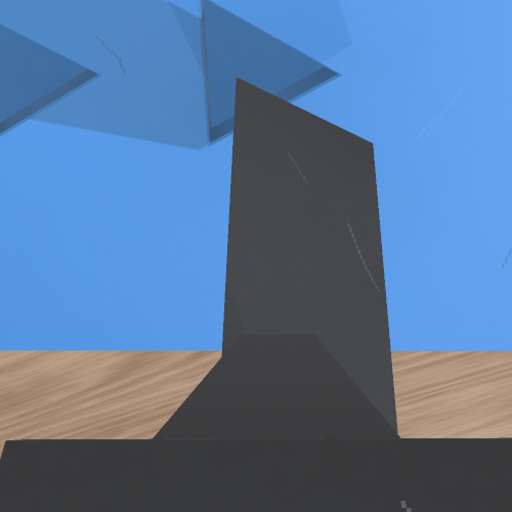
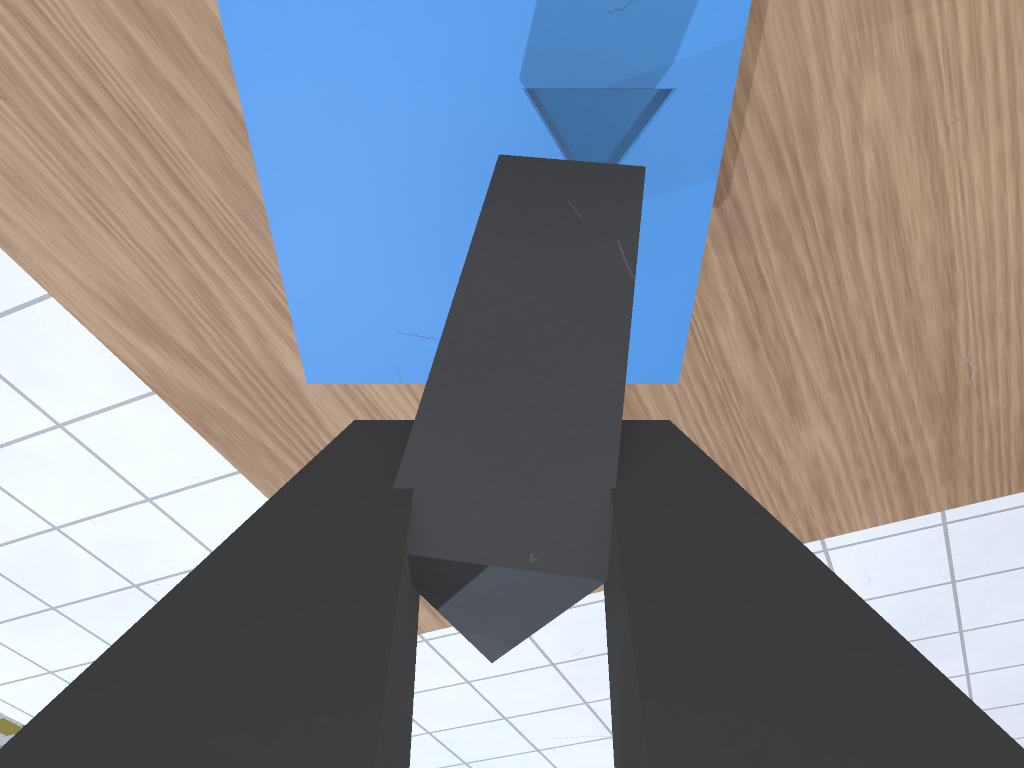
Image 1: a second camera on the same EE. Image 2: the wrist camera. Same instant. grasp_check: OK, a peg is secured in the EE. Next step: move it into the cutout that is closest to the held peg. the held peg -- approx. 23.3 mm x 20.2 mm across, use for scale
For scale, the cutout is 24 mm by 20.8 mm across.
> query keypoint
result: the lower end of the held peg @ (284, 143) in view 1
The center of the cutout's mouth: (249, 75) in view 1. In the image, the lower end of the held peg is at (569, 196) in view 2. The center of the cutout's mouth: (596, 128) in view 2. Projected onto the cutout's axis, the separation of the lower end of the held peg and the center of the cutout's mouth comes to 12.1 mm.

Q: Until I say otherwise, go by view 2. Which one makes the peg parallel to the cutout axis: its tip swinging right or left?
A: Left

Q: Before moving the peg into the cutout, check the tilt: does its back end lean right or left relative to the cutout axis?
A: Left

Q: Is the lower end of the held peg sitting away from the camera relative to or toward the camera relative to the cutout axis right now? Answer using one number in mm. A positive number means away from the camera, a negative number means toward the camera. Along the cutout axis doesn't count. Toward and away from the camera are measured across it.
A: 4.6

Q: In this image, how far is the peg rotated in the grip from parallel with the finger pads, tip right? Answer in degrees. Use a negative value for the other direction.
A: 9

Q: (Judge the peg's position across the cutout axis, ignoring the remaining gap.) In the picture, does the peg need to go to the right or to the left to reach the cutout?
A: It needs to go to the right.

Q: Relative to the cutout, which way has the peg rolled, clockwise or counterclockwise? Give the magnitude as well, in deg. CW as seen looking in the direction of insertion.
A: 0 degrees
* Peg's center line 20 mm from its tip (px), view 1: (283, 238)
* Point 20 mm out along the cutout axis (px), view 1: (245, 141)
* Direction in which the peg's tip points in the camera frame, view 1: [0.00, -0.81, 0.58]
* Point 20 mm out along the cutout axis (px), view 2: (605, 195)
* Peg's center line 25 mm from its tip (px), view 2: (550, 293)
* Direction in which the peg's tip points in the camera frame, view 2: [0.16, -0.70, 0.69]
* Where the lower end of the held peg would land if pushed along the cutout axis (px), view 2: (566, 157)
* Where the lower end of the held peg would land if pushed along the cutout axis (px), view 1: (284, 104)

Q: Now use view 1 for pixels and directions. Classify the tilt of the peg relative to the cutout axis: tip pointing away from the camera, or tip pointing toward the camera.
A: Toward

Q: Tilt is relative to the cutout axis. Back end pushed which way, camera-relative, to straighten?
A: Toward the camera.
